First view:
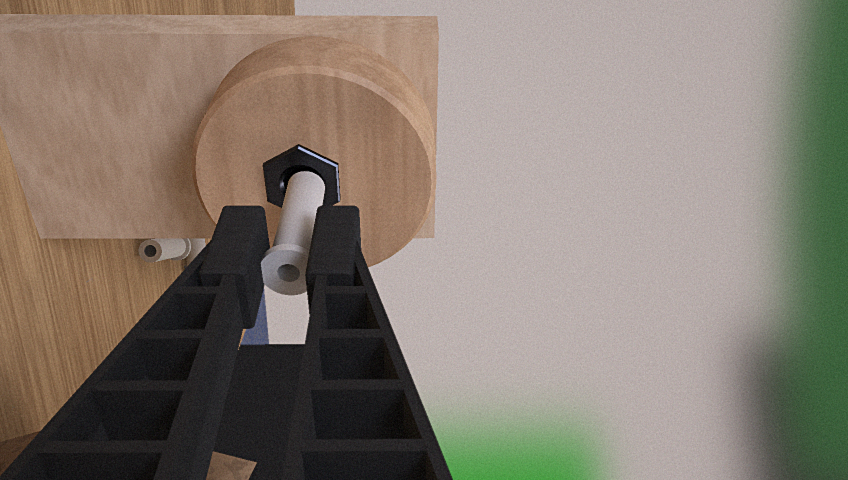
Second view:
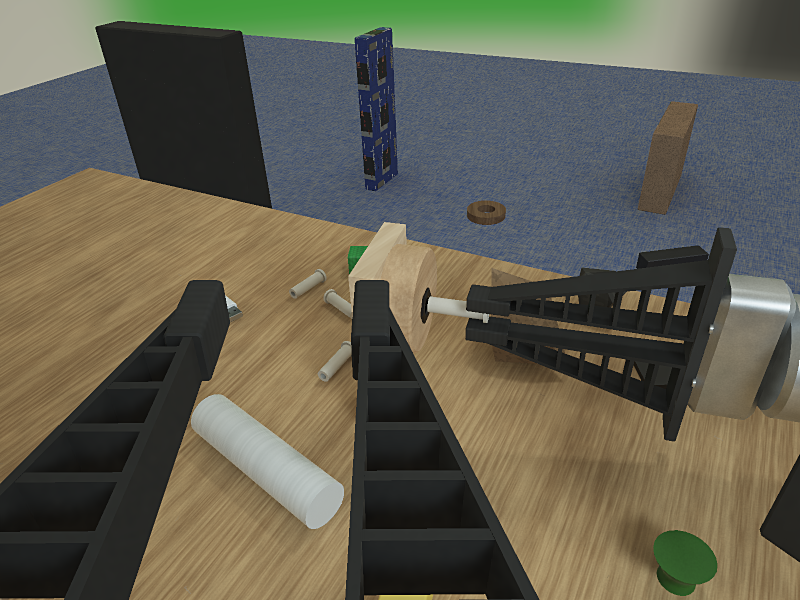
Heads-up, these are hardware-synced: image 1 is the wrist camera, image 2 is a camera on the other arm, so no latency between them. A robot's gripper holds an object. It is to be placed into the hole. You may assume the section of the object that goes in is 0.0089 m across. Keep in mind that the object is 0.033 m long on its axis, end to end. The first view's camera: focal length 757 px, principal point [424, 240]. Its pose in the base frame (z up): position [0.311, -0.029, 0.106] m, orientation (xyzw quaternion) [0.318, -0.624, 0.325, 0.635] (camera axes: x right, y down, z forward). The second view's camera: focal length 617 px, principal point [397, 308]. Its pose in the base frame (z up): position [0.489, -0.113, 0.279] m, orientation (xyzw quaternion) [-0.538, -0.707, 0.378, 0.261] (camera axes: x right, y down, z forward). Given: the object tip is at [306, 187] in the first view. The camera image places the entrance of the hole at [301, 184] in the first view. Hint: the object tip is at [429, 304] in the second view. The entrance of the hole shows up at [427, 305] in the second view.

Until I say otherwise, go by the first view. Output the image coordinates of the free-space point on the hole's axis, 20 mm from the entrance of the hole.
[291, 232]
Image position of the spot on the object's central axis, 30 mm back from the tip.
[290, 263]
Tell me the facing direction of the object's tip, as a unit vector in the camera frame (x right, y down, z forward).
[-0.02, -0.59, 0.81]
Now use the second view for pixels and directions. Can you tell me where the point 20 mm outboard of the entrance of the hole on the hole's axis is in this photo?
[462, 310]
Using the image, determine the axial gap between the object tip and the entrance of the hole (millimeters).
1 mm
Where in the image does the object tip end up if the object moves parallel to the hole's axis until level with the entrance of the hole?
[427, 303]
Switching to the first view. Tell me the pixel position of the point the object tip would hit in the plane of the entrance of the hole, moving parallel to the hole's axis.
[306, 184]
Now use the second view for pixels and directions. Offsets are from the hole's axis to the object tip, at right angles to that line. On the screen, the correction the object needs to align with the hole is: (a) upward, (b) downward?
(b) downward
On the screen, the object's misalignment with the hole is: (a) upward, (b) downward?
(a) upward
